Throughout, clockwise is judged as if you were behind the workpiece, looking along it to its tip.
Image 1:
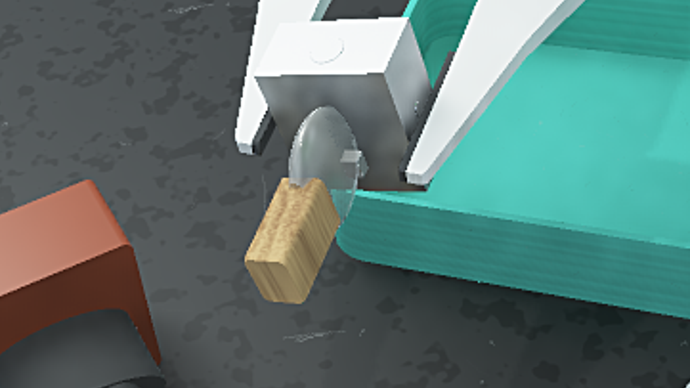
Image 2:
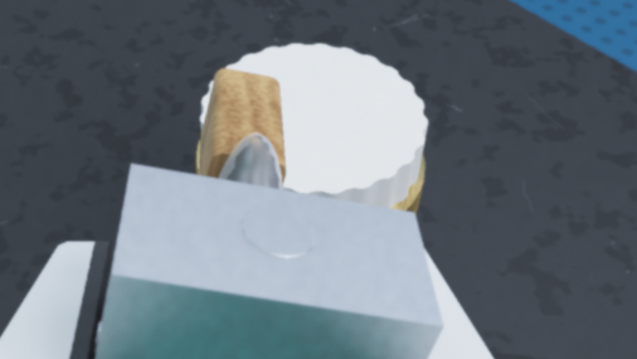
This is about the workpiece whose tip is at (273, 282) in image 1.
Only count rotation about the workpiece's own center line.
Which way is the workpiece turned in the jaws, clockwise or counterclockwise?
clockwise
